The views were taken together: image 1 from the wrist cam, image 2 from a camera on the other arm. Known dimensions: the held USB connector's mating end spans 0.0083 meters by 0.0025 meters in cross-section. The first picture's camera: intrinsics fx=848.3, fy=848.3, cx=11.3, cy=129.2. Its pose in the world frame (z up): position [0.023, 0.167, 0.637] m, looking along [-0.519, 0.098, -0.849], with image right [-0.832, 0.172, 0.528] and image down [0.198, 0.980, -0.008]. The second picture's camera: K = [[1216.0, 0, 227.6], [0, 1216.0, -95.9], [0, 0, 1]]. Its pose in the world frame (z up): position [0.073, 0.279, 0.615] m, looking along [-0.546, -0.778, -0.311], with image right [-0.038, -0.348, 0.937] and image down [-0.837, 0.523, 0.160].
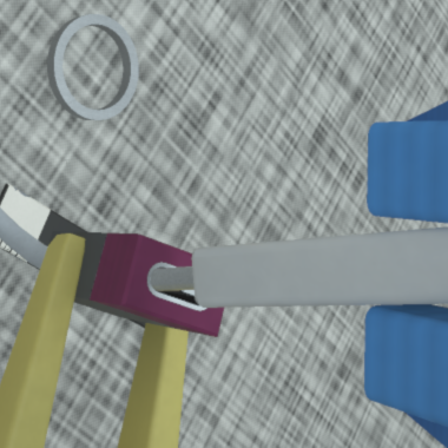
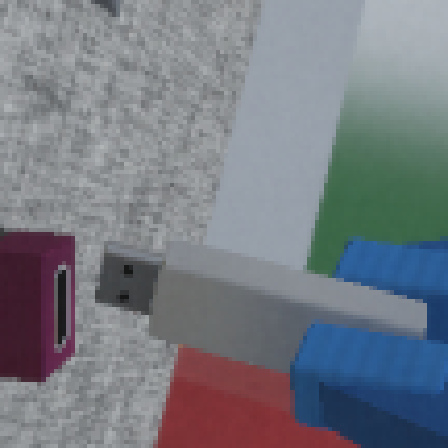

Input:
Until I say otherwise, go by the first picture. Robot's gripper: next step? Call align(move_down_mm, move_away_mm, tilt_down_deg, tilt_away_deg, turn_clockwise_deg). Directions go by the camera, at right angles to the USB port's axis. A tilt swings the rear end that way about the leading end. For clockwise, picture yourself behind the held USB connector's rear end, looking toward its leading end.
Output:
align(0.7, 4.8, 7, -15, 17)

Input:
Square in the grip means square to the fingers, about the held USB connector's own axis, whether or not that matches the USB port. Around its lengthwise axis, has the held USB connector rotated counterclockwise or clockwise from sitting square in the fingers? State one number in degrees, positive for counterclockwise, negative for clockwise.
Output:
-3

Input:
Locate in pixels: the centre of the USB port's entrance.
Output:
(180, 286)

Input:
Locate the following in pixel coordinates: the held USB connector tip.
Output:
(172, 279)

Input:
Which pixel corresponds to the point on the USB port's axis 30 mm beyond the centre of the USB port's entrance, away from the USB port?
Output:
(374, 311)

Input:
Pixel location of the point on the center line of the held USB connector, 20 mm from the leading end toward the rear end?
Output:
(331, 271)

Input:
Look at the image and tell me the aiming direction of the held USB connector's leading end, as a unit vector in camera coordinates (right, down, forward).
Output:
[-0.63, 0.17, 0.76]

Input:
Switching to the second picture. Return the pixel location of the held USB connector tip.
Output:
(101, 270)

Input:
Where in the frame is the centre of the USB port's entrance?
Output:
(61, 307)

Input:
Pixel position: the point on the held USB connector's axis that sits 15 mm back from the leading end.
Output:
(225, 303)

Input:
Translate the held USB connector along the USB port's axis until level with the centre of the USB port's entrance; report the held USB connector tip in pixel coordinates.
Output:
(60, 266)

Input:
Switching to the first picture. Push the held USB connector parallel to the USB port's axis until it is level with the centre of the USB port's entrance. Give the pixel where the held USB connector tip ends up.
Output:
(148, 276)

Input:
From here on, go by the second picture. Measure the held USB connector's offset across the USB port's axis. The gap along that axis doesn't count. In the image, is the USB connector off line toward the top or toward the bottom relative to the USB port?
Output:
Toward the top

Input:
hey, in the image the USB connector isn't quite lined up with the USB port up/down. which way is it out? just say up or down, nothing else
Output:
up
